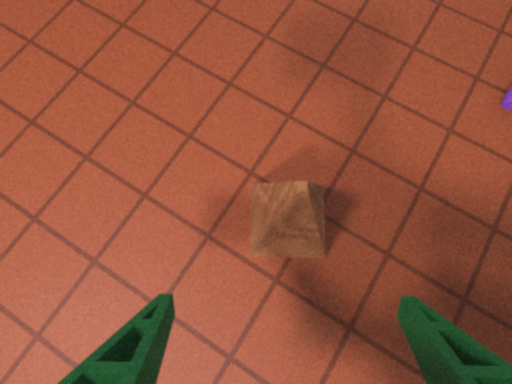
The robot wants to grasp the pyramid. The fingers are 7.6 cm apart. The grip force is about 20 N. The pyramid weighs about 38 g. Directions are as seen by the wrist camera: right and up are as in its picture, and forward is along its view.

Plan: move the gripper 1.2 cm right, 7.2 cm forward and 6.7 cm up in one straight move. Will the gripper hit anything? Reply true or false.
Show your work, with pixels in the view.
Path of the gripper's tip: (286, 305) to (294, 141)
Height above the table: 9.3 cm to 4.4 cm
Nothing is in the way.
Answer: false
